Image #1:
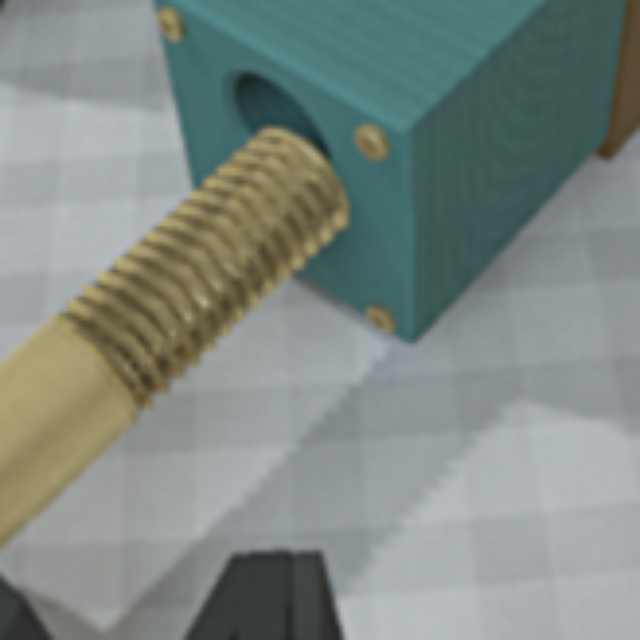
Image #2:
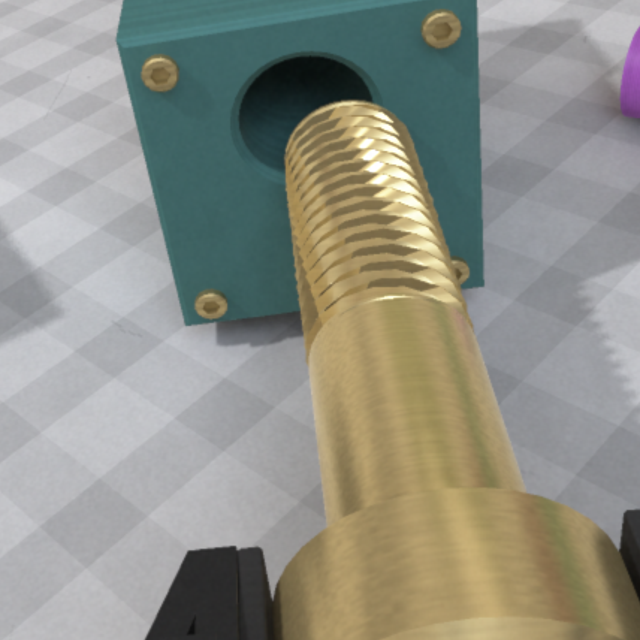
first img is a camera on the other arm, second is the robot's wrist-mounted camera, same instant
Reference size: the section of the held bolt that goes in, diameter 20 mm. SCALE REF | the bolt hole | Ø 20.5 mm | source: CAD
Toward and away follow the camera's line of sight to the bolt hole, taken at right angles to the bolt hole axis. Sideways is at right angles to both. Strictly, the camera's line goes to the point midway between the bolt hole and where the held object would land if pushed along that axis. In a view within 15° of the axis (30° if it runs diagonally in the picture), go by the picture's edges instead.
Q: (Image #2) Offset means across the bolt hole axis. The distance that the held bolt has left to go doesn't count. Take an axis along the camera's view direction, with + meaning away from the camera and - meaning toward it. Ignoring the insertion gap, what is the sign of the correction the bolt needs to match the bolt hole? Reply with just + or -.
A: -

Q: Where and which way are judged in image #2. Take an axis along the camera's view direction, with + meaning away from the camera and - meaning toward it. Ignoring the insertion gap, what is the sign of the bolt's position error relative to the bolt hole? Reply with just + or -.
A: +

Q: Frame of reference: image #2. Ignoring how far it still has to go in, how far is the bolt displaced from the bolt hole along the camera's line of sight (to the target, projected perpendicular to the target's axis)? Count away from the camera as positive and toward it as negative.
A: +7 mm

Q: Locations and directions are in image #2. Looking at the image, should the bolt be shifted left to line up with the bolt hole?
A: Yes

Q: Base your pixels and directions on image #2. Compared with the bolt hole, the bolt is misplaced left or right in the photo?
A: Right

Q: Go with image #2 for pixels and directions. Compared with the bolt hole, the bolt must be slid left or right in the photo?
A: Left
